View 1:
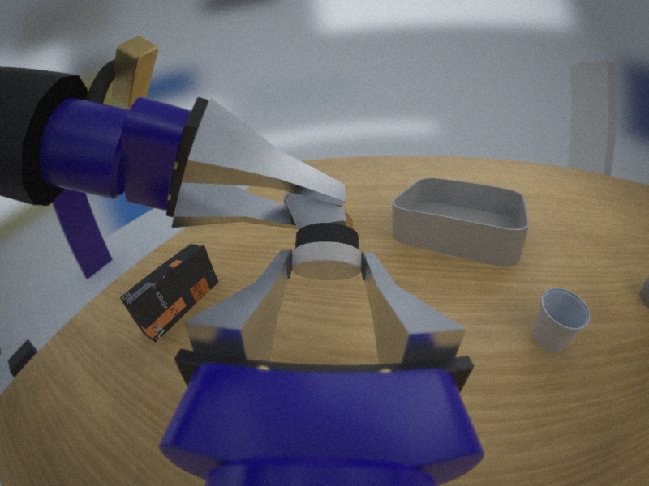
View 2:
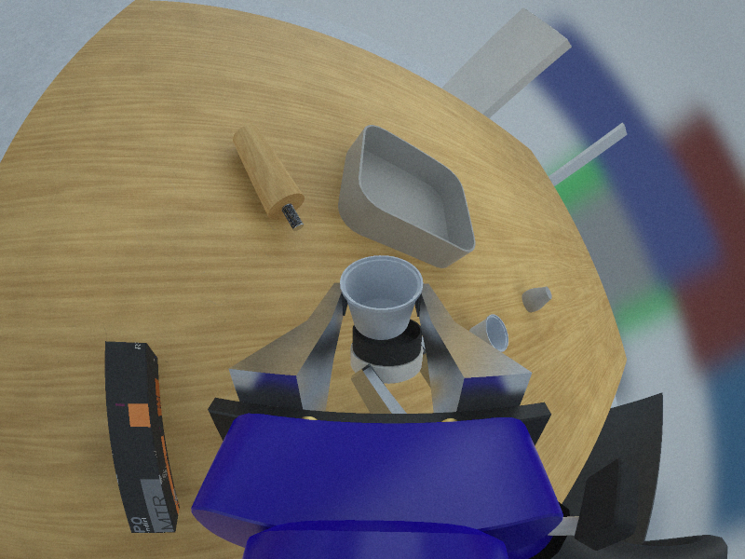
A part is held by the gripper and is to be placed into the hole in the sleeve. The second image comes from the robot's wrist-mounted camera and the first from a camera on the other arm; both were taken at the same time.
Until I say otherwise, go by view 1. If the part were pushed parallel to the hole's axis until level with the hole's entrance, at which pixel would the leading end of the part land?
[323, 238]
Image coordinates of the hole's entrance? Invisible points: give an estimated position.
[327, 237]
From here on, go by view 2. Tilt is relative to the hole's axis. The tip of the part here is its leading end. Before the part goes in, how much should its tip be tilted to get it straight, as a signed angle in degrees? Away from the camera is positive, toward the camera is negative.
-23°
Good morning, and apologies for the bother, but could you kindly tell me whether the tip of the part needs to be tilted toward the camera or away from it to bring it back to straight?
Toward
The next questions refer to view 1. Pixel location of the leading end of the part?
[324, 229]
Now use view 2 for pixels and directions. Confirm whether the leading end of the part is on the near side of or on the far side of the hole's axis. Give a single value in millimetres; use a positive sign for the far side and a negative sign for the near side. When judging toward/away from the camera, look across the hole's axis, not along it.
0.1
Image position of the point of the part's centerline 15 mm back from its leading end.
[381, 299]
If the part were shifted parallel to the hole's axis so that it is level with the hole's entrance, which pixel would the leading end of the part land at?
[380, 328]
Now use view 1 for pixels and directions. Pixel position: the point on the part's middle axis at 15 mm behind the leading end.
[317, 209]
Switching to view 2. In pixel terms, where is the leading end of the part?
[381, 317]
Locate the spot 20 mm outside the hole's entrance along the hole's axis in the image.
[388, 297]
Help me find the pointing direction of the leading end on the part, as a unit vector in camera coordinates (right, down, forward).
[0.01, 0.76, 0.65]
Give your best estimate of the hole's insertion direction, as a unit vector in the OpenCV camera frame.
[-0.01, 0.96, 0.29]
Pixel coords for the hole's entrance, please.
[387, 328]
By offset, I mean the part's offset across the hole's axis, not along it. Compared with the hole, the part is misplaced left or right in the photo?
Left
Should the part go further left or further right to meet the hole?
right
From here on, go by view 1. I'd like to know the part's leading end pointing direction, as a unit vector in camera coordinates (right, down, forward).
[0.30, 0.94, -0.15]
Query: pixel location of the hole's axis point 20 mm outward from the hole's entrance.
[327, 210]
